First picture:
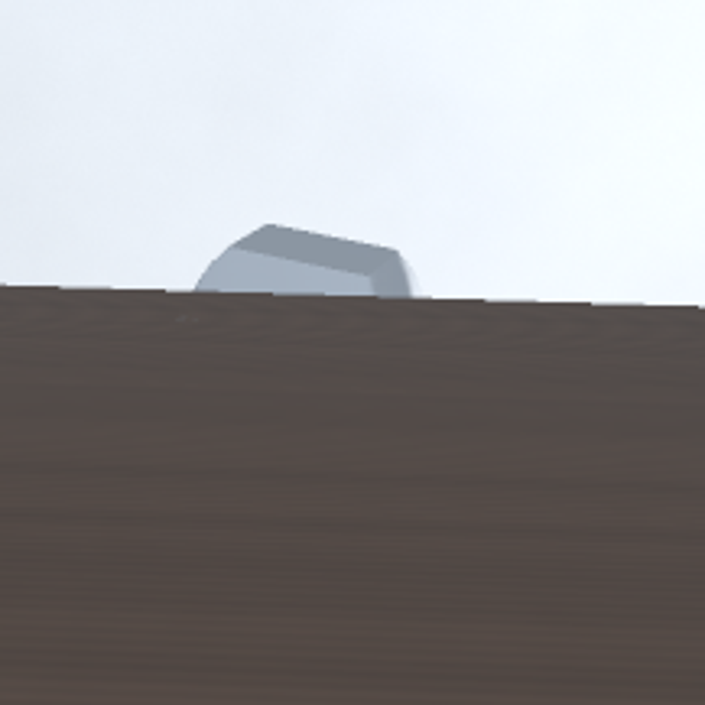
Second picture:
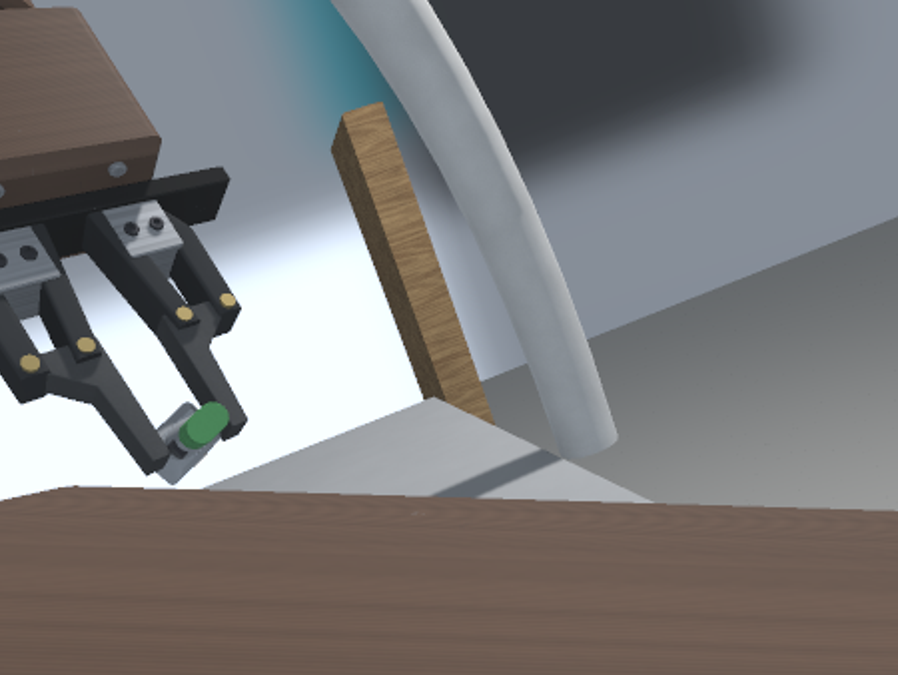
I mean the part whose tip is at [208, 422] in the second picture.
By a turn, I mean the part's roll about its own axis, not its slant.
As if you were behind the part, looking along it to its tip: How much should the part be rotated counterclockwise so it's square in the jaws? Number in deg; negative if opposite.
20

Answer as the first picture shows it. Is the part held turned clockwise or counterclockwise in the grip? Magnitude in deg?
20° clockwise

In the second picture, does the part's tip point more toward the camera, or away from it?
Toward
